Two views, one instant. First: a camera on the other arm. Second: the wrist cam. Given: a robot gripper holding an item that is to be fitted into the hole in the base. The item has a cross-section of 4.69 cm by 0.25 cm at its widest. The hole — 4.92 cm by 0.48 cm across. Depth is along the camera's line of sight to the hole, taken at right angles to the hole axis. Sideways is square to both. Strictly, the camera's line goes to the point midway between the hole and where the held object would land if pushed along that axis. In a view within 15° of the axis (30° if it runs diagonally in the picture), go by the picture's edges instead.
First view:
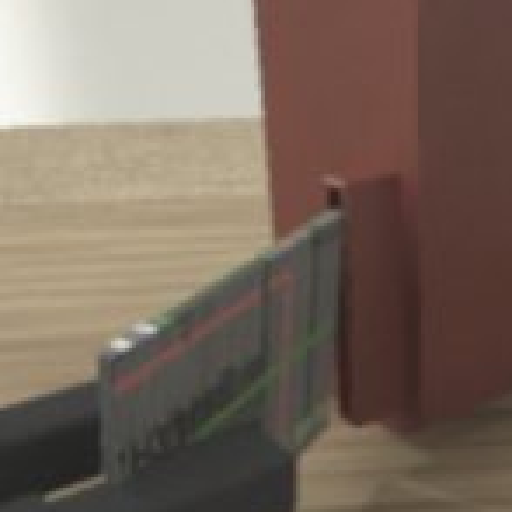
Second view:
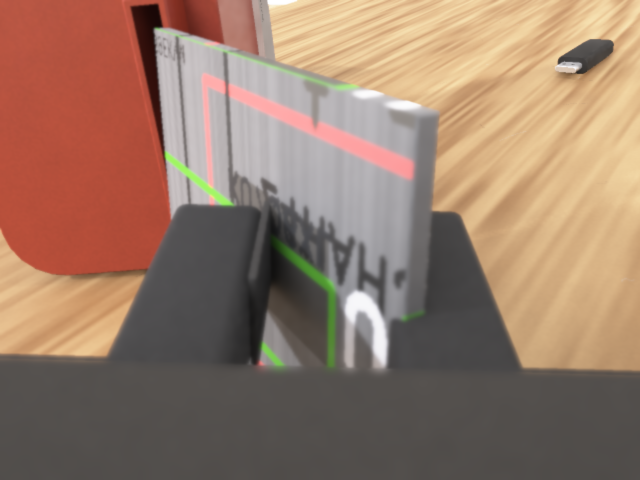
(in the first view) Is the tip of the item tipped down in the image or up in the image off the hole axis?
up

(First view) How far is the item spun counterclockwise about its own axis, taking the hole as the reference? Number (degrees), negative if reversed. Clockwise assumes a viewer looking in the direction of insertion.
-7

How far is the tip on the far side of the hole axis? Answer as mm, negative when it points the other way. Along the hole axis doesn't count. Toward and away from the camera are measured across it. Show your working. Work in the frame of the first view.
The first view: tip at (330, 324), hole at (340, 310)
The second view: tip at (172, 161), hole at (173, 144)
Let g be the gap along the axis, d the offset away from the first view's camera, and s the offset downward in the first view
s ≈ 2.2 mm
In the first view it looks 2.7 mm out along the axis: 0.85 g + 0.53 d = 2.7
In the second view it looks 2.8 mm out along the axis: 0.4 g + 0.83 d + 0.38 s = 2.8
Solving: g = 2.4 mm, d = 1.2 mm
Final answer: +1.2

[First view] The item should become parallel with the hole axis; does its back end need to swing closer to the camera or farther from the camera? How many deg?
farther, 28°
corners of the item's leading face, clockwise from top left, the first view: (333, 209), (345, 212), (328, 427), (317, 424)
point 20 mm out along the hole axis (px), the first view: (254, 336)
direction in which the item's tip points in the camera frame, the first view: [0.33, -0.43, 0.84]
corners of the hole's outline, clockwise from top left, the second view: (130, 6), (158, 3), (209, 259), (185, 261)
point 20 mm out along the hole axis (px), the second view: (147, 187)
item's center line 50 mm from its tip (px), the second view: (301, 266)
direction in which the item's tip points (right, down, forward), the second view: [-0.50, -0.35, 0.79]
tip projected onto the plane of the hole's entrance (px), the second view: (175, 157)
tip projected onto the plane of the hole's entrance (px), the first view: (340, 321)
